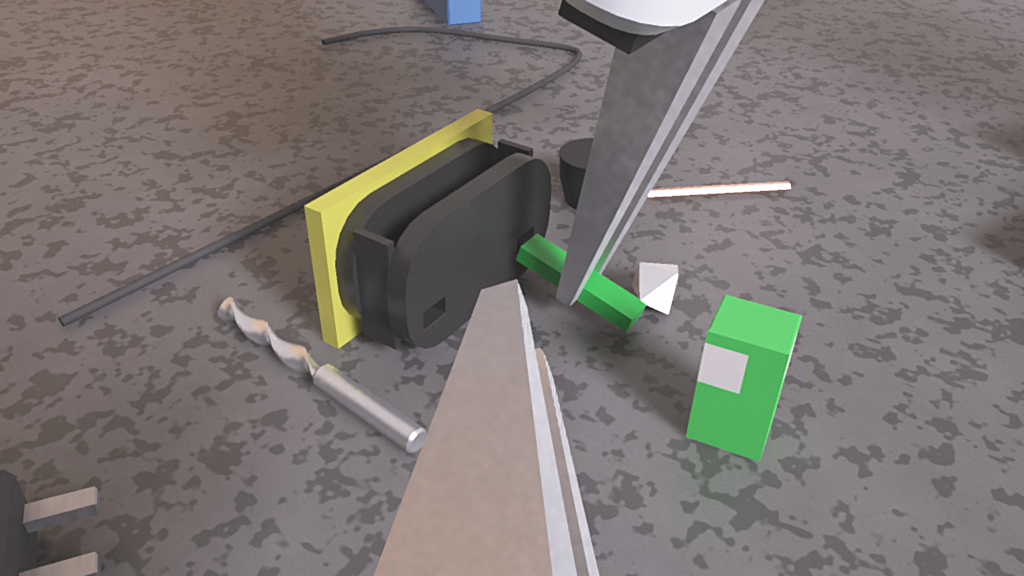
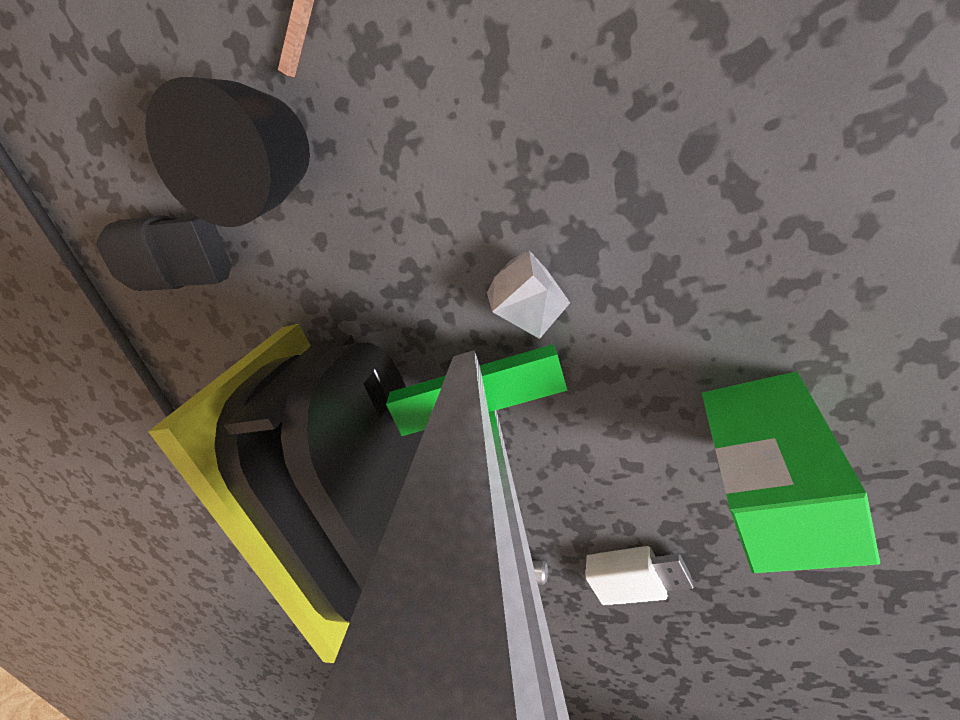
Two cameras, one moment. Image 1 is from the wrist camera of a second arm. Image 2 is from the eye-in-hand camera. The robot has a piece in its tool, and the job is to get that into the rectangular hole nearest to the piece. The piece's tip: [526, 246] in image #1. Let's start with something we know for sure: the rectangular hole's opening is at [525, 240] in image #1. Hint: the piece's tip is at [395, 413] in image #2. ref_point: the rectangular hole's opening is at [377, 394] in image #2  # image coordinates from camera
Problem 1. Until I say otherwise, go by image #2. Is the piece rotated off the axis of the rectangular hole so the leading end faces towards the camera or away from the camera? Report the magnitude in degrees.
13° towards

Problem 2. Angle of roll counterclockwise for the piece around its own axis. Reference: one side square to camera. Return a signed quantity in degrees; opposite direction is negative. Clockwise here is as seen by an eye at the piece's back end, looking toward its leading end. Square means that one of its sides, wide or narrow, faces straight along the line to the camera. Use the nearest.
29

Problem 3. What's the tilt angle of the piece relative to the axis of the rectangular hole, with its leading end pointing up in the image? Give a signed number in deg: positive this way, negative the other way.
-8

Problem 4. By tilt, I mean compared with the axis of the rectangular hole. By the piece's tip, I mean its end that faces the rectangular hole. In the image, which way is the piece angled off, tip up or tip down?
Tip down

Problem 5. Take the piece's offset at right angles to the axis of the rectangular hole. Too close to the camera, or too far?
Too far.

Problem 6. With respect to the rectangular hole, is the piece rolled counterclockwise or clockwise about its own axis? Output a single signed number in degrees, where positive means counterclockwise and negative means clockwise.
0
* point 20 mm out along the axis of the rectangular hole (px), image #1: [571, 257]
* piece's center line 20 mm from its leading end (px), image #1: [570, 275]
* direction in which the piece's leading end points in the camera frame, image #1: [-0.80, -0.54, 0.27]
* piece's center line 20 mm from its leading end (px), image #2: [461, 395]
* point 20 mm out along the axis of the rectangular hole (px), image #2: [439, 385]
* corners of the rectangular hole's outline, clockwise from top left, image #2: [374, 370], [390, 403], [380, 418], [363, 384]
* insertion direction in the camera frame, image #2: [-0.91, 0.15, 0.38]
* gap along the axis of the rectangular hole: 4 mm
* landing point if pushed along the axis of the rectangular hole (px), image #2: [383, 415]
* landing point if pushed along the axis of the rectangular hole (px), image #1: [517, 243]
